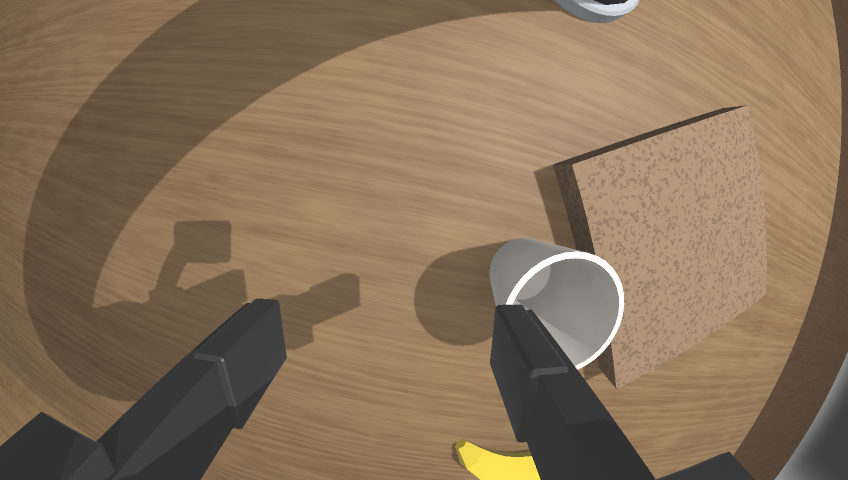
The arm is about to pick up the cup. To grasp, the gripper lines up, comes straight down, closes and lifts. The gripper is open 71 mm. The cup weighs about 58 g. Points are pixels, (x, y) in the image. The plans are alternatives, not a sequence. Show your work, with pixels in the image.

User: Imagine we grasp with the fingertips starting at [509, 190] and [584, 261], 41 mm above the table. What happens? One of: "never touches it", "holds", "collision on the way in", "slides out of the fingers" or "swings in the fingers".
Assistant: Way in: a finger hits the cup at [620, 305].
Answer: collision on the way in

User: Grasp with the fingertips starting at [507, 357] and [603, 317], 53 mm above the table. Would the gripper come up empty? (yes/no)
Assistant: Way in: clear.
The fingers overlap it by 36 mm from their tips.
They meet a corner or a slope.
That's too steep for friction to hold.
Answer: yes
